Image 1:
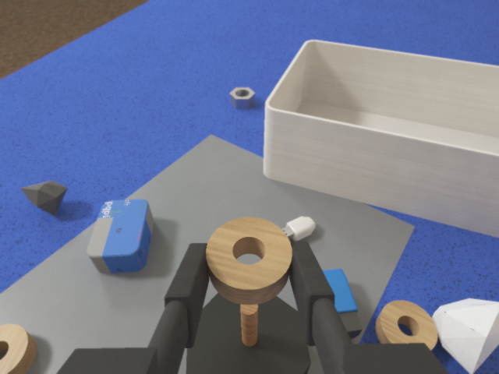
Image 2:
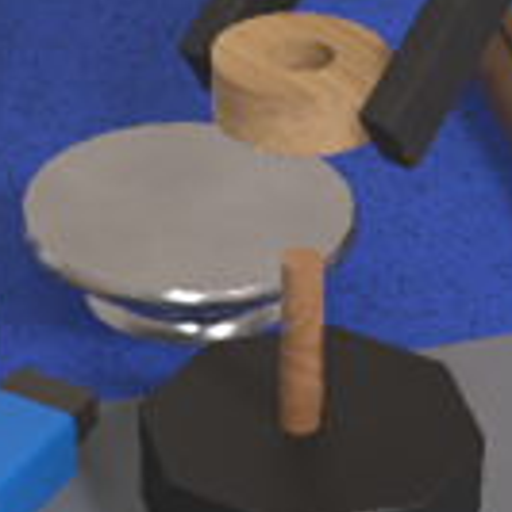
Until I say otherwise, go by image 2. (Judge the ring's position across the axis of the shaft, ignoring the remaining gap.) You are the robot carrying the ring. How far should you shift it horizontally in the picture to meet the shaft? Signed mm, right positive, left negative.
+0.8 mm
